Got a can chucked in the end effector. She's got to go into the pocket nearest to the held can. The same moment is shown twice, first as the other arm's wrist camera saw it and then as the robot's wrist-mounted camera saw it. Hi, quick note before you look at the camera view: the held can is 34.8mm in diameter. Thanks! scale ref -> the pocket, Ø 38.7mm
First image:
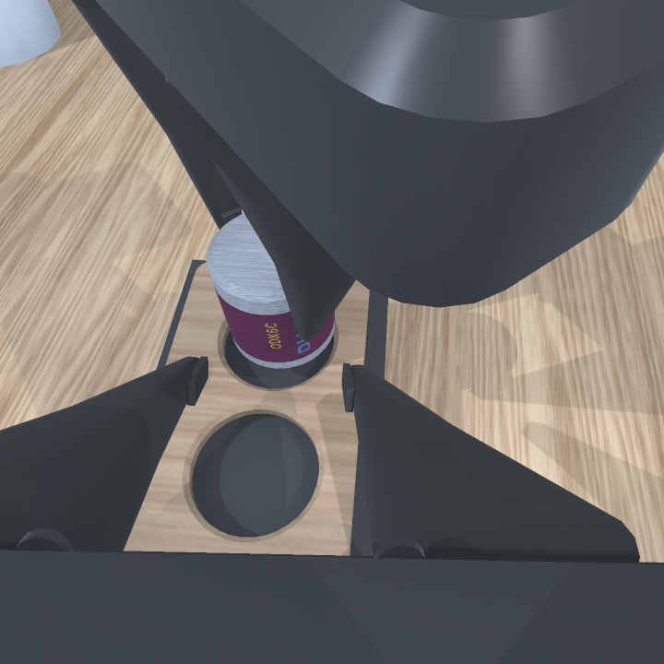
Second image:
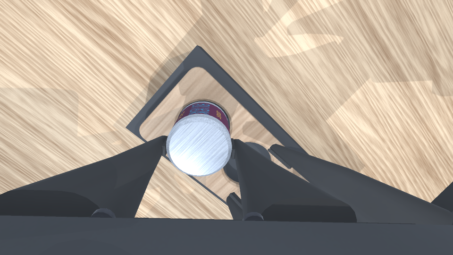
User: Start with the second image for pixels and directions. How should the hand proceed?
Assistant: Move the can 2.9 mm away from the camera. Then push it straight in.
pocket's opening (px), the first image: x=278, y=336
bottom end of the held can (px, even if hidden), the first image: x=284, y=326
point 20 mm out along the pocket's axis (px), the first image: x=270, y=301
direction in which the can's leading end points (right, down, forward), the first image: [0.02, 0.54, 0.84]
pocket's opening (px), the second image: x=203, y=127
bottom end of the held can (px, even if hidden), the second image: x=203, y=125
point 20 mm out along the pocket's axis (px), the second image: x=201, y=138
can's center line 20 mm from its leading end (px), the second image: x=201, y=135
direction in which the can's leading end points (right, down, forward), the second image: [-0.05, -0.34, 0.94]
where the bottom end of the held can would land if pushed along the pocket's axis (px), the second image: x=203, y=123
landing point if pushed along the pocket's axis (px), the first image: x=285, y=332
